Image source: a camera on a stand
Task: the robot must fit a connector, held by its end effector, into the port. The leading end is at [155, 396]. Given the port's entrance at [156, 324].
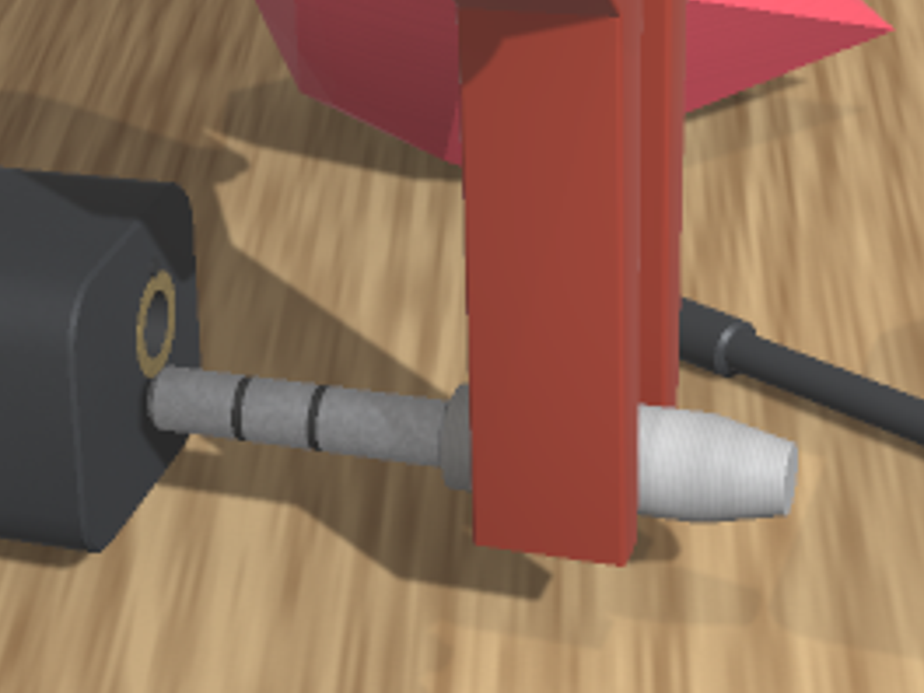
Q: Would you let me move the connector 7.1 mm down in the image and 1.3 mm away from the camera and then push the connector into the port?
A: Not yet. That move goes the wrong way. Move the connector 7.1 mm up in the image and 1.3 mm away from the camera. Then guide it straight in.

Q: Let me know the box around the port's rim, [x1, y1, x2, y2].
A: [143, 289, 168, 358]

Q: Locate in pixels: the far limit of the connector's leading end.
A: [163, 397]

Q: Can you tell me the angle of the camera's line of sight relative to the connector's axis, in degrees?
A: 70

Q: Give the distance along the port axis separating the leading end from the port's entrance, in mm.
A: 1.3

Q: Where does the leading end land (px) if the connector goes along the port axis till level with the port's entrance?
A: [143, 394]

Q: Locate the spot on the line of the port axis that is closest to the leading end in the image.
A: [168, 325]

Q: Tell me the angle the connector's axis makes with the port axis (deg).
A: 1
